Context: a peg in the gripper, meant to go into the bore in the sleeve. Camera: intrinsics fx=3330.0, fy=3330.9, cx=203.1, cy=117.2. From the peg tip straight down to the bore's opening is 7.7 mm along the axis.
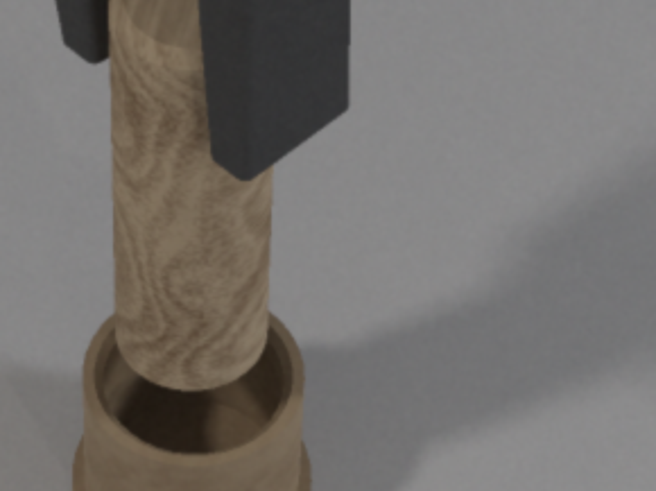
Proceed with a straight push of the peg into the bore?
Yes. It's lined up and straight, so guide it straight in.
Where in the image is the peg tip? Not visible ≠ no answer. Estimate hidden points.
(191, 337)
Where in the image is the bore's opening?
(193, 374)
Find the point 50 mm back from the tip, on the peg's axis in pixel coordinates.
(192, 115)
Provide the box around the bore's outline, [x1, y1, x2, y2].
[103, 302, 283, 448]
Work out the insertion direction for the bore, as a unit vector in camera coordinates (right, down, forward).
[-0.01, 0.65, 0.76]
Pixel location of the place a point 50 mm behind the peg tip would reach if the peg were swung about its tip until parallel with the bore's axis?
(194, 117)
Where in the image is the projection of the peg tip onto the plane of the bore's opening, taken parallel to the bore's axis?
(190, 368)
